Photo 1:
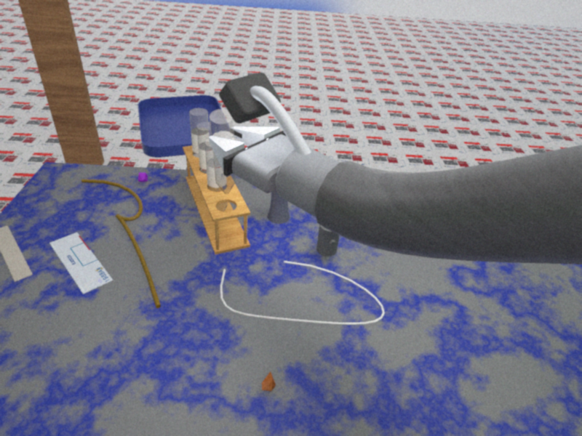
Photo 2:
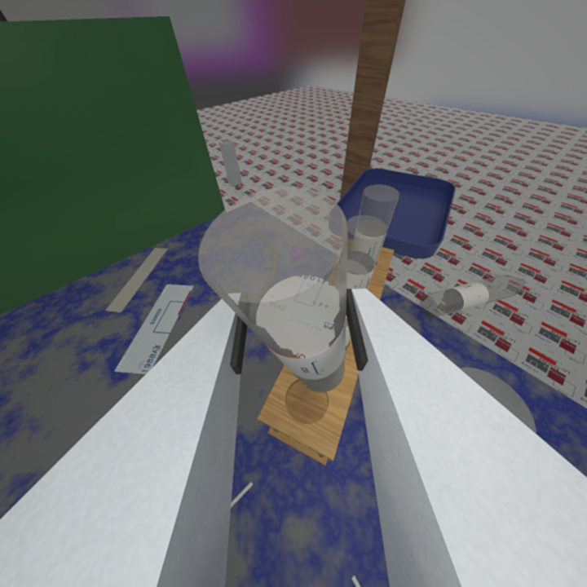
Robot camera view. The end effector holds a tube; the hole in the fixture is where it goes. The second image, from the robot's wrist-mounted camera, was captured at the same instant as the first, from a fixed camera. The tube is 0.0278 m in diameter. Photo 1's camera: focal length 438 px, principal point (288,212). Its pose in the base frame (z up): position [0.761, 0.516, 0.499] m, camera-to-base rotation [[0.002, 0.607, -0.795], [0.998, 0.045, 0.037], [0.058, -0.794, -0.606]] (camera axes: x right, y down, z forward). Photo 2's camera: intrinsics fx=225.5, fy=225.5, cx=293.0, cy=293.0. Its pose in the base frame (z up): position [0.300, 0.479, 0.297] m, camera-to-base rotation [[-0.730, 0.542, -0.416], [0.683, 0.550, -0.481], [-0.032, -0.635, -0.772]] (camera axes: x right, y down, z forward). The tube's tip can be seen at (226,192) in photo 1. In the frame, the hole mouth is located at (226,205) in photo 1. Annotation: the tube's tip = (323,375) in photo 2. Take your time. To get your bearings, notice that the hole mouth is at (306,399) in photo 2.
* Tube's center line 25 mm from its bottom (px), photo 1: (225,180)
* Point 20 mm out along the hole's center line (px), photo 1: (225,193)
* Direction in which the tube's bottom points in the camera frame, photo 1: [-0.06, 0.64, 0.76]
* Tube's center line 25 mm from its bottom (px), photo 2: (320,366)
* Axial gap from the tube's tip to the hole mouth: 10.0 mm
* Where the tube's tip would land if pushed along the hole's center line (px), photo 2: (322,380)
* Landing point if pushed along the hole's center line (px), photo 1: (226,198)

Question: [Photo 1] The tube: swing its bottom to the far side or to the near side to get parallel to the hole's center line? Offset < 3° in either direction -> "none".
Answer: Near side

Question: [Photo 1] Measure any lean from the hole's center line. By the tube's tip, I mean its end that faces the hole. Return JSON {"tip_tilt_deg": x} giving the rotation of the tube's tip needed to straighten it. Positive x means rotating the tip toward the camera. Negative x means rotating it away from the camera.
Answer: {"tip_tilt_deg": 13}

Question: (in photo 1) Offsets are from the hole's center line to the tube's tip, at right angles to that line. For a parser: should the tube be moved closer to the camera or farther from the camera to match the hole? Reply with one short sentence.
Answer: It should be moved closer to the camera.

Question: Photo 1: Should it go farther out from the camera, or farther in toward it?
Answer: Farther in toward the camera, 17.5 mm.

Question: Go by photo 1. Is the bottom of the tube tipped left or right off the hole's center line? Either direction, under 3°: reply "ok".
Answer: ok
